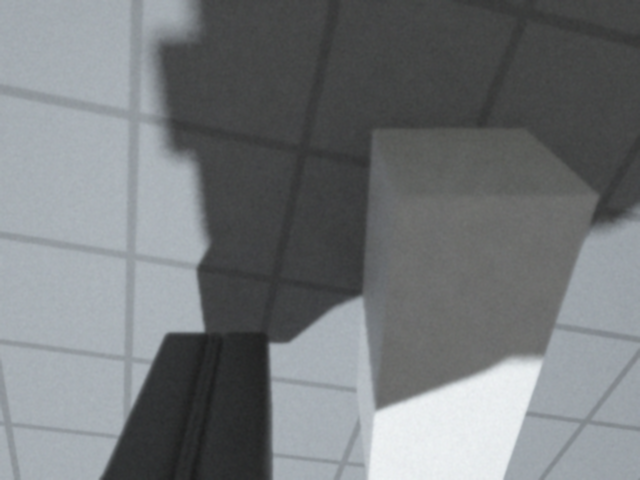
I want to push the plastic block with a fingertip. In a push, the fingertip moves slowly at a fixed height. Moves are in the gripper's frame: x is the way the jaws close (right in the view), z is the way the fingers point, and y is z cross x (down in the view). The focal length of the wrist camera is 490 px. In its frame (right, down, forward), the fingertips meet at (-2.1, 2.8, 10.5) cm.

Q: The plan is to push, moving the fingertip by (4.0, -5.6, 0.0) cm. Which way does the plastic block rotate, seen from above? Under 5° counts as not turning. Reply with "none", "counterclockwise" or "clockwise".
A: clockwise

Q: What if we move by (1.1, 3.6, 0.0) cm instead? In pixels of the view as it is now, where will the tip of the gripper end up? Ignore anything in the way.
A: (276, 474)
